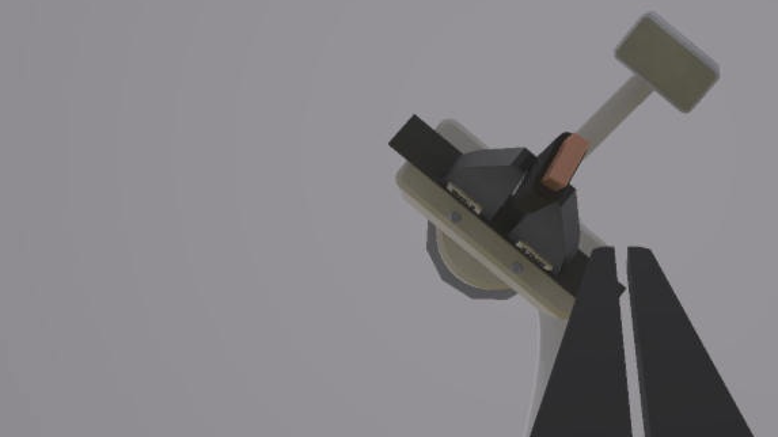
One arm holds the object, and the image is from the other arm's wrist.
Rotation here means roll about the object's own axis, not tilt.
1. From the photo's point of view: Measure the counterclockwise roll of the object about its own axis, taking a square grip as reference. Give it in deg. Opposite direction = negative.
10

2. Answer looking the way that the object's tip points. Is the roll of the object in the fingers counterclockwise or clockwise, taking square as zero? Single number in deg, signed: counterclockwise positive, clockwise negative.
-10

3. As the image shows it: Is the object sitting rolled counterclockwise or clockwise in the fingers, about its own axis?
counterclockwise

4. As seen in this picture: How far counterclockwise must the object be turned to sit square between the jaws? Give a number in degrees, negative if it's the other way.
-10
